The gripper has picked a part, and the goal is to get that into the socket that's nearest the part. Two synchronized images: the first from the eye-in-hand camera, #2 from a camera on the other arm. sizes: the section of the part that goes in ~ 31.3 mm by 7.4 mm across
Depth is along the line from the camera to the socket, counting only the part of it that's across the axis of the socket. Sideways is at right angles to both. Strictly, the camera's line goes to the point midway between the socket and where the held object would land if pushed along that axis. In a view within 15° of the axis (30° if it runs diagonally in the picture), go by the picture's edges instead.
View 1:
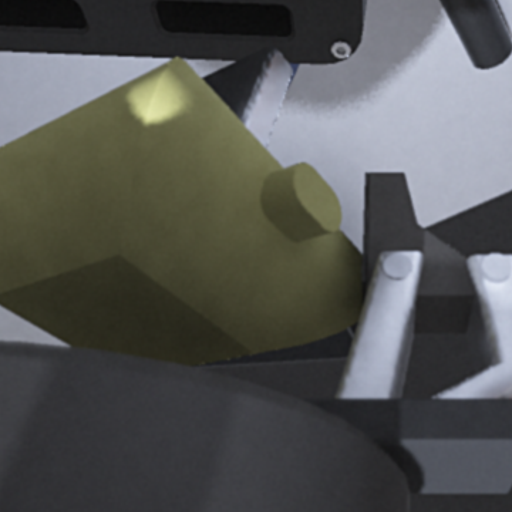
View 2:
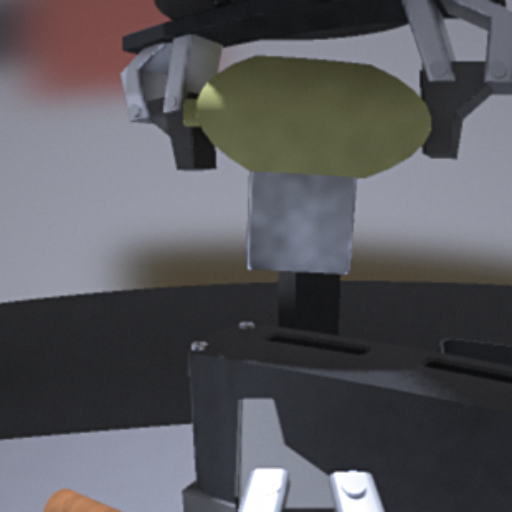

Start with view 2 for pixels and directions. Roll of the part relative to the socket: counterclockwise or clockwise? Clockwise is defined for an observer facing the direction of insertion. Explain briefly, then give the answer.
Across its tip, its midline runs from [248, 267] to [345, 272]
Matched to the socket, that would run from [254, 263] to [343, 276]
So it's rolled about 30° counterclockwise
Answer: counterclockwise

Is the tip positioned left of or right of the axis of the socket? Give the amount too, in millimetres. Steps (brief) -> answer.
Tip at [297, 269], socket at [315, 342]
Gap along the axis ≈ 22.6 mm
Pushed straight in, it lands at [296, 340]
Its miss has a component of 19.7 px left
Scale that way ≈ 3.2 px/mm
Offset = 19.7 / 3.2 = 6.2 mm
Answer: 6.2 mm left

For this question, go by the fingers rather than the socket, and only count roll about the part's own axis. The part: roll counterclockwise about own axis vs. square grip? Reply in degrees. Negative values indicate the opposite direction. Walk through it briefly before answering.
Across its tip, its midline runs from [248, 267] to [345, 272]
Square in the fingers, that would run from [254, 263] to [343, 276]
So it's rolled about 30° counterclockwise
Answer: 30

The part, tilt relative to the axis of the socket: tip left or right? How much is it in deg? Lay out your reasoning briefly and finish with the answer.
Tip at [297, 269]
50 mm back along its center line: [306, 105]
If it were straight, that would be at [298, 106]
The difference has a component of 7.8 px right
At about 3.48 px/mm, that's 7.8 / 3.48 = 2.2 mm
Its tail end leans asin(2.2 / 50) = 3° that way, so its tip points left
Answer: 3 degrees left

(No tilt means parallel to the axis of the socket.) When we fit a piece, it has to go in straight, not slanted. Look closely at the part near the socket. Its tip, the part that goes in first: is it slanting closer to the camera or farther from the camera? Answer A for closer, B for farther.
B

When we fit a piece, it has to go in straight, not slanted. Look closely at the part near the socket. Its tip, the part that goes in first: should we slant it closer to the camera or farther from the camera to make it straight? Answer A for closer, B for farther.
A

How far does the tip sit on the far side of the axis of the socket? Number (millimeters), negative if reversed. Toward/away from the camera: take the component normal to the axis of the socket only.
2.4
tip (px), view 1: [230, 81]
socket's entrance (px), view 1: [223, 21]
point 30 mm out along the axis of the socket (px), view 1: [192, 103]
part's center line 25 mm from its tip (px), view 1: [195, 161]
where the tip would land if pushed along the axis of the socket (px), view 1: [250, 21]

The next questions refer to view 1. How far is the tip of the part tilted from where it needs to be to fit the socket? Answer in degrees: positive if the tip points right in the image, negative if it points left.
+3°

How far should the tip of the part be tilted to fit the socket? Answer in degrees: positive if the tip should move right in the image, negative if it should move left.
-3°
